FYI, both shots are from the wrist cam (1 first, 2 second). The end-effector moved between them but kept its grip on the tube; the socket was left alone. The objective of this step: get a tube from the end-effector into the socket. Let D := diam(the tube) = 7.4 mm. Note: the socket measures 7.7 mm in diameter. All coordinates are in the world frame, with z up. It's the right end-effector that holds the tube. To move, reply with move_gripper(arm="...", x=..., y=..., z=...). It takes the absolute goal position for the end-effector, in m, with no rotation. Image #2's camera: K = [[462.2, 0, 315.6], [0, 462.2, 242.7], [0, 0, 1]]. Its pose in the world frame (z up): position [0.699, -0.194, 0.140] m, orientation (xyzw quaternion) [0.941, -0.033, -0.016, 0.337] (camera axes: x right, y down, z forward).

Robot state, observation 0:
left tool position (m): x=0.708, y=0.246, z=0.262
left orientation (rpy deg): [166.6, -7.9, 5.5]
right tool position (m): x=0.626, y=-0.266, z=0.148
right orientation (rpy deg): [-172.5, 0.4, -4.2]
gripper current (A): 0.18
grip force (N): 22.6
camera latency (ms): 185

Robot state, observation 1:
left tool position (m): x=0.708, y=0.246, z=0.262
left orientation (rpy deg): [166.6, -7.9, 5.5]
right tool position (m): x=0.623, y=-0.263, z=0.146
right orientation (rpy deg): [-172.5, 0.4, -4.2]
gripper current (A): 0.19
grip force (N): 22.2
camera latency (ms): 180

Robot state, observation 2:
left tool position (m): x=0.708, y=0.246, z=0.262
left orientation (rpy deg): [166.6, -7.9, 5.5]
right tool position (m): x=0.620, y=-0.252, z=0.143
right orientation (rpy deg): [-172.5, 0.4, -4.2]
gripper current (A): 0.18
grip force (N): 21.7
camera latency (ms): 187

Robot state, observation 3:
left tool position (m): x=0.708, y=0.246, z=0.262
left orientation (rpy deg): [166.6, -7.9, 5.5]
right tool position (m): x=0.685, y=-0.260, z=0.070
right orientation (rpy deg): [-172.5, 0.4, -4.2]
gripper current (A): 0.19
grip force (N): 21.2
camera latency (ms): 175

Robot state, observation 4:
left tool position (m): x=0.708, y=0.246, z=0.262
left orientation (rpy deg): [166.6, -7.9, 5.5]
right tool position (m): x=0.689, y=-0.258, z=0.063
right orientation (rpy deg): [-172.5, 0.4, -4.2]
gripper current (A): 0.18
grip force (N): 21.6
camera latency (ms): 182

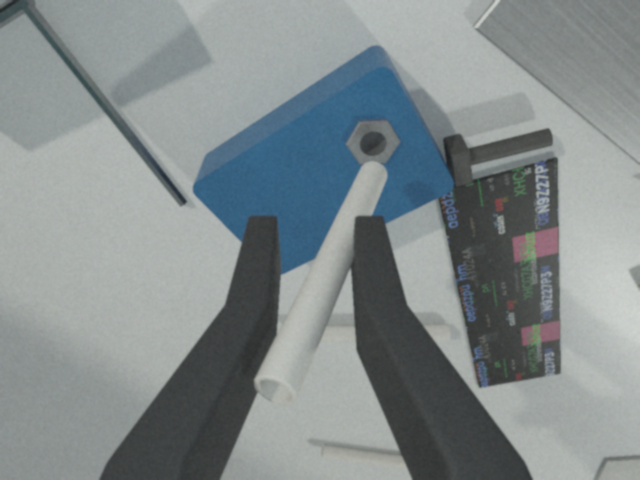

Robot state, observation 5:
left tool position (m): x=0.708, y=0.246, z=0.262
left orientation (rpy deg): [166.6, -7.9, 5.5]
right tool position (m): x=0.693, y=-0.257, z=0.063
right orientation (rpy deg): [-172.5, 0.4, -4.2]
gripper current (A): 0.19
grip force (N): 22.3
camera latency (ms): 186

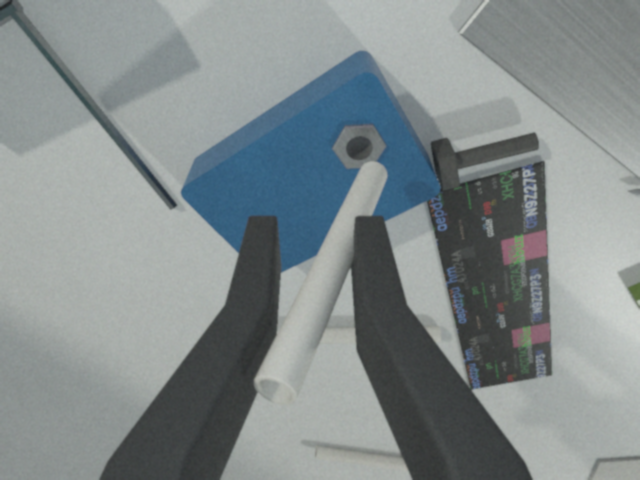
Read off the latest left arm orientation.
[166.6, -7.9, 5.5]

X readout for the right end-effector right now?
0.693

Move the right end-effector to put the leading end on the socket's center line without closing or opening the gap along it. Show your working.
Now at x=0.693, y=-0.257, z=0.063
Move by x=-0.003, y=0.000, z=0.000
x: 0.693 - 0.003 = 0.690
y: -0.257 + 0.000 = -0.257
z: 0.063 + 0.000 = 0.063
Final answer: move_gripper(arm="right", x=0.690, y=-0.257, z=0.063)

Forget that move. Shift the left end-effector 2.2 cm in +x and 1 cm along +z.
move_gripper(arm="left", x=0.730, y=0.246, z=0.272)
